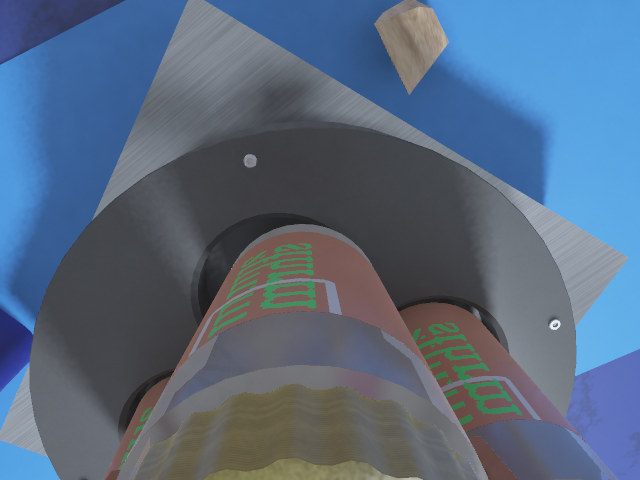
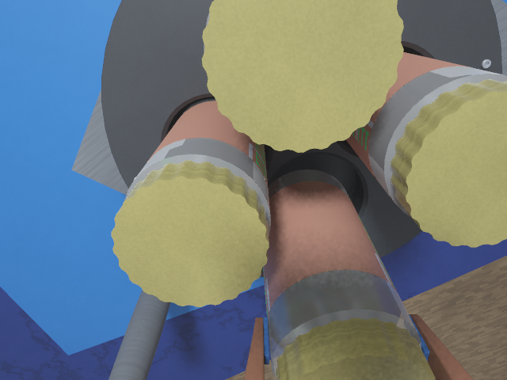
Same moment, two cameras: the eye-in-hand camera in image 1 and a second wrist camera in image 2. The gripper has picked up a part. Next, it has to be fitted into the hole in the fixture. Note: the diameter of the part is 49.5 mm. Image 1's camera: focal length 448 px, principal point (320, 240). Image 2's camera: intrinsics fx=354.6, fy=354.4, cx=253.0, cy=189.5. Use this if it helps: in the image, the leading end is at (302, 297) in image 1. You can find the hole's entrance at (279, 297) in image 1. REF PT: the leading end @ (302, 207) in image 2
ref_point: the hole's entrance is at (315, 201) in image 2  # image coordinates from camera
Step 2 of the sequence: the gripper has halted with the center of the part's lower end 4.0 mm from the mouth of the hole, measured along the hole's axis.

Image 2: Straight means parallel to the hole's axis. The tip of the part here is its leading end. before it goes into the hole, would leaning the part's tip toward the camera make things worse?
yes
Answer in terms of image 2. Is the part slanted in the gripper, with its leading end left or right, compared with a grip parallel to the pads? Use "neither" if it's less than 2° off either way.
Left
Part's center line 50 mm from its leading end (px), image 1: (303, 376)
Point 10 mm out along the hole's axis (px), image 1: (279, 311)
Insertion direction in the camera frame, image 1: [-0.07, -0.30, 0.95]
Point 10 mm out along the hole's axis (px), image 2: (318, 210)
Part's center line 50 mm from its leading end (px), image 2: (321, 272)
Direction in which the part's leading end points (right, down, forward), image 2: [-0.04, -0.51, 0.86]
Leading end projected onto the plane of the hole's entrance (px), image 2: (301, 204)
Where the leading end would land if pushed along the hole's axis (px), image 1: (302, 292)
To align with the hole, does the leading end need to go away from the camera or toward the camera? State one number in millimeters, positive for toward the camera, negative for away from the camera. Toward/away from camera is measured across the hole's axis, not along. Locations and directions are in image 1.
-1.6
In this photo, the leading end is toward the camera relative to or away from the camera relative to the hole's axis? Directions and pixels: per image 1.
Toward
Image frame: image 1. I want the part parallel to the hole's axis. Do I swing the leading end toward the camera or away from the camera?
Toward
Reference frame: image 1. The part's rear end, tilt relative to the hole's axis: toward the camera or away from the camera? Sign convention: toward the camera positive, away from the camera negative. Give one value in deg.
5.1
